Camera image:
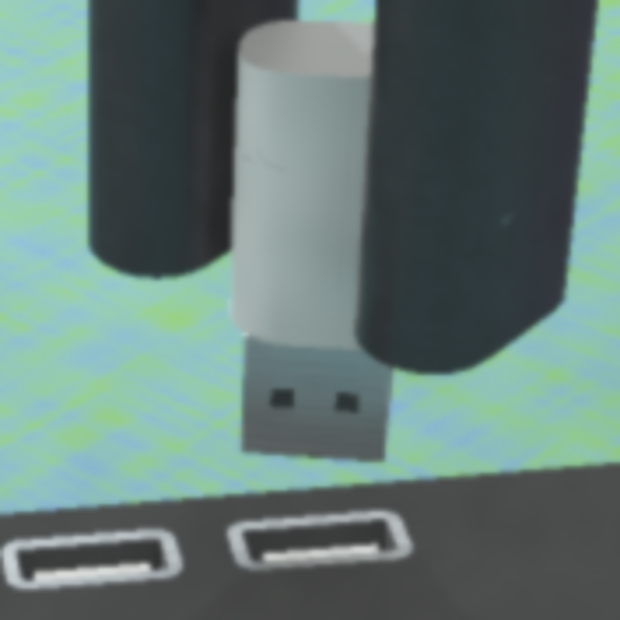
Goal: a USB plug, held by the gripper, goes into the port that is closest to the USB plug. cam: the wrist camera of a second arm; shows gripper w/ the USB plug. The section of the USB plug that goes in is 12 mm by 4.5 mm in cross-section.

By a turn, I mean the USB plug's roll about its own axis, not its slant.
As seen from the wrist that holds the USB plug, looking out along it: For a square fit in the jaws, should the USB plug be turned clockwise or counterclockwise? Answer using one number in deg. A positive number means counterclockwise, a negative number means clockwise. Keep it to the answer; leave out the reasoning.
-29
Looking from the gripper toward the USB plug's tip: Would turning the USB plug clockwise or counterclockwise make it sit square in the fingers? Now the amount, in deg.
29 degrees clockwise
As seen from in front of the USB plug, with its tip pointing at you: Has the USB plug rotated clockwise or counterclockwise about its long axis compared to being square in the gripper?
clockwise
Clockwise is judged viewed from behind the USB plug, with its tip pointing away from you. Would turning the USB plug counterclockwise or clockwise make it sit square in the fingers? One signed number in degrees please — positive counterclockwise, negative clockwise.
-29
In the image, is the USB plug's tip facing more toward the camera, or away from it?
away
